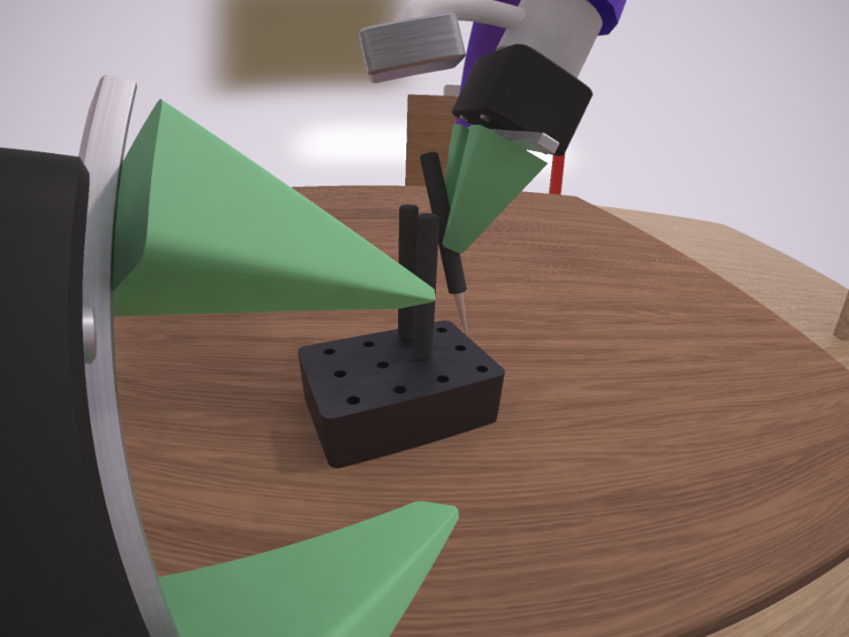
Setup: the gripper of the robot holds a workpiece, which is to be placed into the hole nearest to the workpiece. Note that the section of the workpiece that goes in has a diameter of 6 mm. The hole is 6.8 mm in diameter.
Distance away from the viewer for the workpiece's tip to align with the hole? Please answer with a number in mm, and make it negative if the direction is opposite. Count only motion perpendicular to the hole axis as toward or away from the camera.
0.8
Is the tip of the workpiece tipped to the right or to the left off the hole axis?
right
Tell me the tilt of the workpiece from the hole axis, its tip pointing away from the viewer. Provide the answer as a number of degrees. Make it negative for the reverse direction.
-13.8
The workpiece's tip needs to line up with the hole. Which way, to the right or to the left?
left
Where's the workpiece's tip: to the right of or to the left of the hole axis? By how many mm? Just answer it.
3.3 mm right
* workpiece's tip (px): x=467, y=337
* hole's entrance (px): x=460, y=348
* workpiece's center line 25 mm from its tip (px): x=458, y=295
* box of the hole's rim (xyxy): [454, 345, 466, 351]
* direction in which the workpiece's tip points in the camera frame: [0.21, 0.96, 0.19]
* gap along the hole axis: 7.9 mm
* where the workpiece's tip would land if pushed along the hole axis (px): x=465, y=349
